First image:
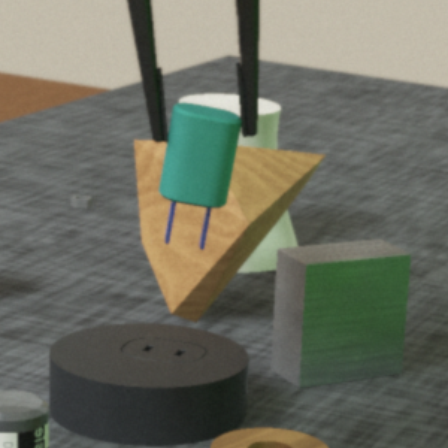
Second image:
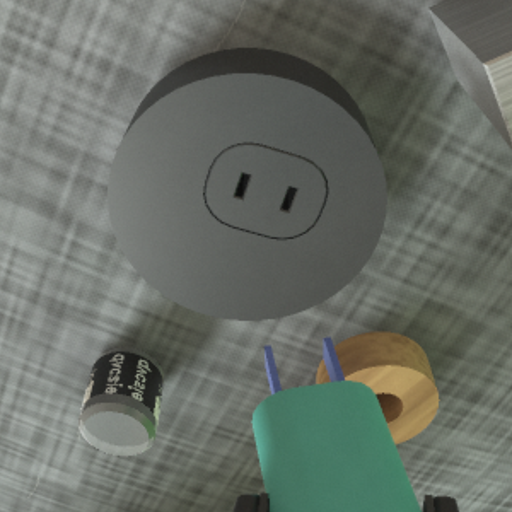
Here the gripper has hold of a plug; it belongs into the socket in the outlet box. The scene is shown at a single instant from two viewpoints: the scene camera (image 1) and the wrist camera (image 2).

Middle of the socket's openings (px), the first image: (164, 350)
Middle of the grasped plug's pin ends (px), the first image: (184, 244)
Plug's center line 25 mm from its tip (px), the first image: (195, 179)
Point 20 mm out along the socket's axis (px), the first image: (165, 300)
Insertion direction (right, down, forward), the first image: [-0.09, 0.93, 0.35]
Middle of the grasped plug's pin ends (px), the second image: (297, 351)
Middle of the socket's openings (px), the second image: (265, 193)
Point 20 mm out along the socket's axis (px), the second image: (266, 232)
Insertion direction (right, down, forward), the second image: [-0.11, -0.43, 0.90]
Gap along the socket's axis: 46.0 mm
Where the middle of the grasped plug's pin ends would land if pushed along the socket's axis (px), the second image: (289, 239)
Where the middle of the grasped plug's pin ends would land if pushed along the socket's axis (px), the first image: (180, 362)

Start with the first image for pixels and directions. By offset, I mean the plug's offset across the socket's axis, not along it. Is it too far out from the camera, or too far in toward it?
Too far in toward the camera, 14.0 mm.

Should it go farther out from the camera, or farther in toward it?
Farther out from the camera, 14.0 mm.

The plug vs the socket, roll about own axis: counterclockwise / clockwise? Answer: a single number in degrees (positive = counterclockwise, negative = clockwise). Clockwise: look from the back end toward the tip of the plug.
+20

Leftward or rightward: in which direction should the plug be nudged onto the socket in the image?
Leftward

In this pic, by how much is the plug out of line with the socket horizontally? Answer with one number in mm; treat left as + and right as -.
-6.2 mm

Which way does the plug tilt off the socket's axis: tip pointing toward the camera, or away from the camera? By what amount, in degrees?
2 deg away

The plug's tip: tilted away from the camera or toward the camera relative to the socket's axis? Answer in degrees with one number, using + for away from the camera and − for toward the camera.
+2

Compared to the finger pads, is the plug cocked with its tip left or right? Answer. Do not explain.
Left
